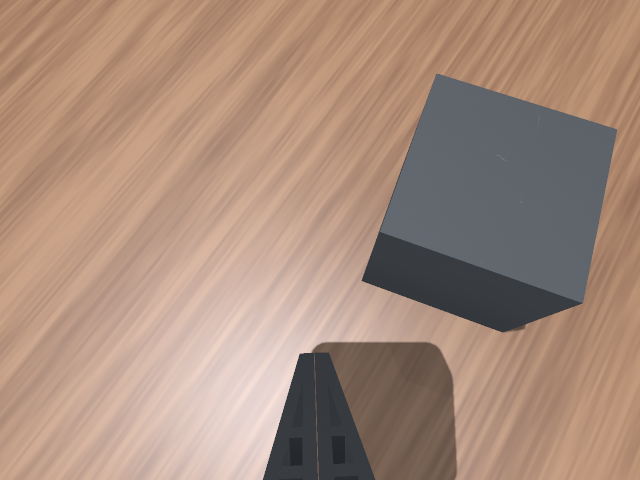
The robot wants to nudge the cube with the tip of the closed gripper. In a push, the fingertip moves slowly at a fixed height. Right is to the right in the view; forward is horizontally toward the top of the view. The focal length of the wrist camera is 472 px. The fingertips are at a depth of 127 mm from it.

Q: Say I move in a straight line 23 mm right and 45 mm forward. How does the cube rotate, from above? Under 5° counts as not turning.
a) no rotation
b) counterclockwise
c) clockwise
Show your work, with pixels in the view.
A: The push goes from (314, 372) to (391, 217).
In the view, it goes mostly up.
The center of mass is at (472, 214). Projected to the push's height, it's at (485, 199).
The push's line passes left of the center of mass.
Pushing up, left of the center of mass, turns it clockwise.
Answer: c
